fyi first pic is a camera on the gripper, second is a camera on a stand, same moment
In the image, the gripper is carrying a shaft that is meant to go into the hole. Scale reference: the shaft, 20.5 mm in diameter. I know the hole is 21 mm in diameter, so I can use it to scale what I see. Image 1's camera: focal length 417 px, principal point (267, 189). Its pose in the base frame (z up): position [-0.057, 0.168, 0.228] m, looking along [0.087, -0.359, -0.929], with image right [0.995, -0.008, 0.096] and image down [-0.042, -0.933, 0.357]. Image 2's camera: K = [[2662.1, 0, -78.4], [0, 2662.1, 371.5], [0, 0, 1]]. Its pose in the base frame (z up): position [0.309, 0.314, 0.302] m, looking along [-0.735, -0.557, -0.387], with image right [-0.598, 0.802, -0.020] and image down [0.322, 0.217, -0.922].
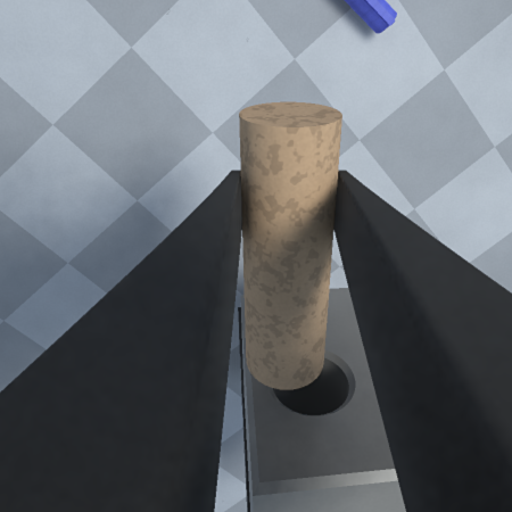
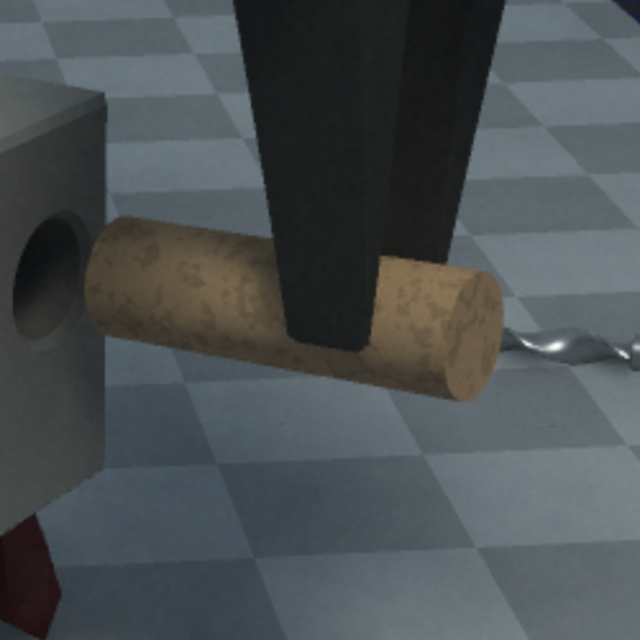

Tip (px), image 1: (284, 356)
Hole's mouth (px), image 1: (310, 378)
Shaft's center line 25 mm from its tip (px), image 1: (286, 279)
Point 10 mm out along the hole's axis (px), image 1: (311, 349)
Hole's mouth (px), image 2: (53, 281)
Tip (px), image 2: (118, 276)
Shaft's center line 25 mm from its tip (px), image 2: (247, 298)
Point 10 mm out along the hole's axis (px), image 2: (103, 292)
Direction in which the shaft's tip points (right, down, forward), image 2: [-0.80, -0.16, 0.58]
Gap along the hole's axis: 8 mm
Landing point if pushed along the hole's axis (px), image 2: (77, 266)
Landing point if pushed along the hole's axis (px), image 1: (284, 381)
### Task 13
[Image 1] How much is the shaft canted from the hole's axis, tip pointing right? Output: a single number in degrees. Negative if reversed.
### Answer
-1
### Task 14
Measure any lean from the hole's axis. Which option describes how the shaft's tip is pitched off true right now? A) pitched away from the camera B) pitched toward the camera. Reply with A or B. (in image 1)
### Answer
A
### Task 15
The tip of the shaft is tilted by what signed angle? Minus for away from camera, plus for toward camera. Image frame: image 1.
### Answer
-3°
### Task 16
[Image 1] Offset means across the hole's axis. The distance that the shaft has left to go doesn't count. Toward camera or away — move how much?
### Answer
2 mm away from the camera.
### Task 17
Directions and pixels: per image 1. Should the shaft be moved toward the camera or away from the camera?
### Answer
away from the camera
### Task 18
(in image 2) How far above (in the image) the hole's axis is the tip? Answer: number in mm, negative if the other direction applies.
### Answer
3
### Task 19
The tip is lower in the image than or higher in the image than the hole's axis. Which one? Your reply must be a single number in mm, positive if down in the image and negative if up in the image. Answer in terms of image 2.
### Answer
-3
